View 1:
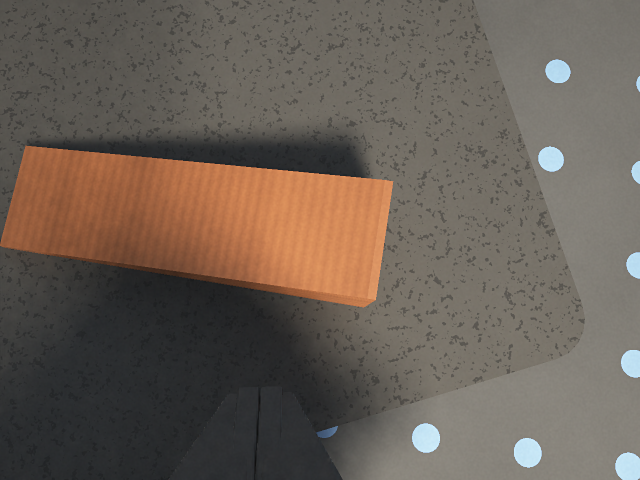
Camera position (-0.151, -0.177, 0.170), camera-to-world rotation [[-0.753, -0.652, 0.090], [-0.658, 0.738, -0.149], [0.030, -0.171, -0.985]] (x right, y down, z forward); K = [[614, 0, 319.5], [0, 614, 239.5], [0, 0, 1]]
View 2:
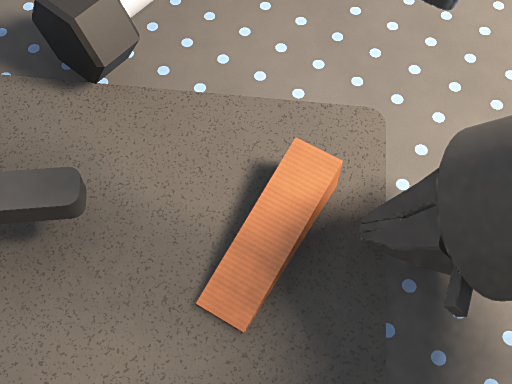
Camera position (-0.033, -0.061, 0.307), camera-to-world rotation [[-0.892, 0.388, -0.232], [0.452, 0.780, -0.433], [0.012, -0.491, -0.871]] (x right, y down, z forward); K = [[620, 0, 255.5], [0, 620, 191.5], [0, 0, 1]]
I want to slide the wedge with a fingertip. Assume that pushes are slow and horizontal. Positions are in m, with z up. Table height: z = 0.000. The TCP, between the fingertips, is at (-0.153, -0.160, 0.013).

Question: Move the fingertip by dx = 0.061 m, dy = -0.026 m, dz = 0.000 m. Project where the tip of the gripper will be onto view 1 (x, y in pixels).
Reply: (155, 172)

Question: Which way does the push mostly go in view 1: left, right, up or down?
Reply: up

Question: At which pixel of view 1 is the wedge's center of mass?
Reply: (238, 228)

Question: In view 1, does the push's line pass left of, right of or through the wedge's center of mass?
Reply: Left of it

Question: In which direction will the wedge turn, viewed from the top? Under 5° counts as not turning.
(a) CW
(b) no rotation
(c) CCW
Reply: a
